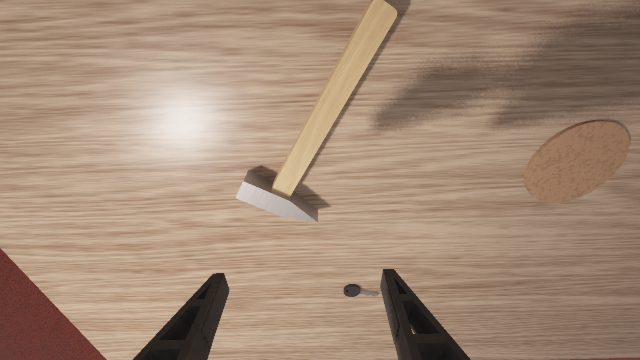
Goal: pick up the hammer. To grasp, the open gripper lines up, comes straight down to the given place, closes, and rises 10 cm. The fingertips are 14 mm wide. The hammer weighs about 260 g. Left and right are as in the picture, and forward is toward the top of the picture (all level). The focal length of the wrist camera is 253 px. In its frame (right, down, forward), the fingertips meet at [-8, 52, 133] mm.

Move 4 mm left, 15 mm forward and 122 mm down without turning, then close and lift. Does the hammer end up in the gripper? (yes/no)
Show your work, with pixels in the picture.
Open fingertips: [259, 155] and [349, 152]
Their height above the table: 10 mm
Way in: clear.
The fingers overlap it by 6 mm from their tips.
Width at the pads: 30 mm
Once gripped, the pads press on it head-on.
Weight: about 260 g
Center of mass: [279, 188], 44 mm horizontally from the middle of where it's gripped
The pads can hold that.
Answer: yes

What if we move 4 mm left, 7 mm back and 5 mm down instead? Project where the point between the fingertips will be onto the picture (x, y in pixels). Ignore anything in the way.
[297, 280]

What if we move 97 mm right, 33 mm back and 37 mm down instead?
[442, 264]

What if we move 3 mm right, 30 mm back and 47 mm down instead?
[311, 251]

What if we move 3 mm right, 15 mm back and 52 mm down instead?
[311, 232]

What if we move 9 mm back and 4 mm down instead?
[304, 283]

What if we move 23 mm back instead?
[305, 306]

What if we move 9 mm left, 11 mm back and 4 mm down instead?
[288, 287]
